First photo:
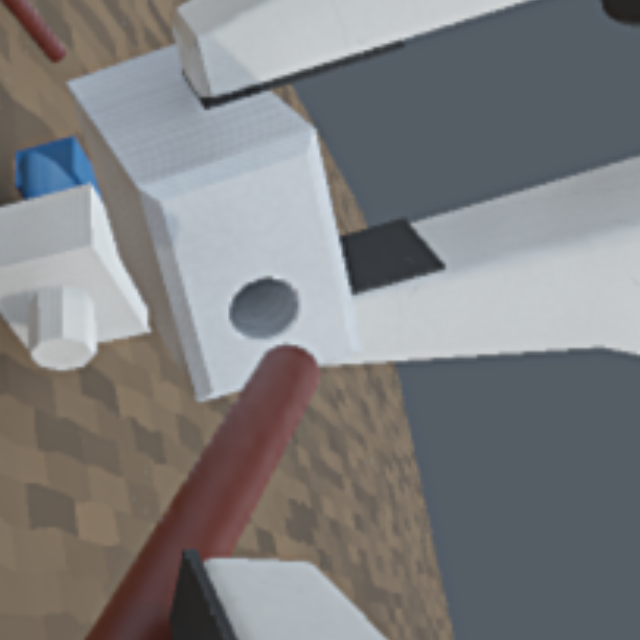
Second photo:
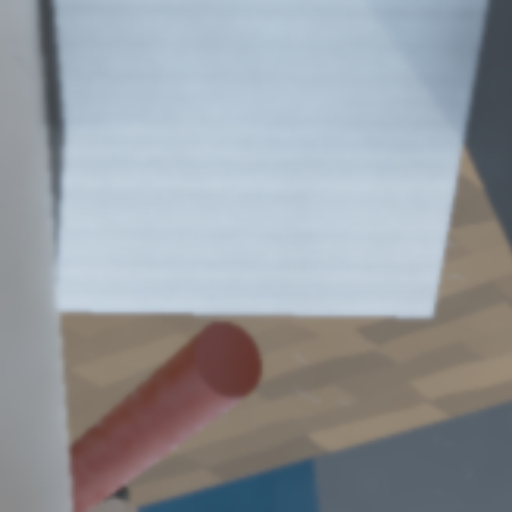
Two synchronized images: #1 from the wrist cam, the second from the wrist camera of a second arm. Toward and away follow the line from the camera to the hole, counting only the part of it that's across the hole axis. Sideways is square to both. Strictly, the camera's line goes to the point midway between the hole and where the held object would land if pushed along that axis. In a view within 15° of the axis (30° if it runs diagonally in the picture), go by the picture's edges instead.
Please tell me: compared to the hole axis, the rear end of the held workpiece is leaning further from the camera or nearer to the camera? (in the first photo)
Nearer
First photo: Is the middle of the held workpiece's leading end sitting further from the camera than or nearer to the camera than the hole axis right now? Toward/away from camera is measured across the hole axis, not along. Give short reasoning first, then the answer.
The first photo: tip at [289, 371], hole at [264, 310]
The second photo: tip at [228, 359], hole at [260, 231]
Let g be the gap along the axis, d the offset away from the first photo's camera, and s the offset to the right in the first photo
s ≈ -1.3 mm
In the first photo it looks 5.4 mm out along the axis: 0.51 g + 0.86 d + 0.01 s = 5.4
In the second photo it looks 8.6 mm out along the axis: 0.75 g + 0.03 d + 0.67 s = 8.6
Solving: g = 12.7 mm, d = -1.2 mm
Answer: Nearer
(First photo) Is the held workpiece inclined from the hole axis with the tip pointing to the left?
No
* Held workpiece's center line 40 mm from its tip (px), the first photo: [150, 615]
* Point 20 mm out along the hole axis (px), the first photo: [342, 415]
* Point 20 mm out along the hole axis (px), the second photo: [235, 457]
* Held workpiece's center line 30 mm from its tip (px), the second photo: [104, 458]
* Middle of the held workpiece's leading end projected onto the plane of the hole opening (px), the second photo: [243, 212]
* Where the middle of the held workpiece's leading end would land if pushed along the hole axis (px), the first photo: [244, 308]
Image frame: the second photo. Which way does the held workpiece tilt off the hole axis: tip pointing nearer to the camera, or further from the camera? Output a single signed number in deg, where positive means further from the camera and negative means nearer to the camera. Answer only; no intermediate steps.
-23
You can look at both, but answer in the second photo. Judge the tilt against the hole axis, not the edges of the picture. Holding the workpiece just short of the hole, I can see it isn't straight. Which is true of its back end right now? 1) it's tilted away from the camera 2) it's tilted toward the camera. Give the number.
1
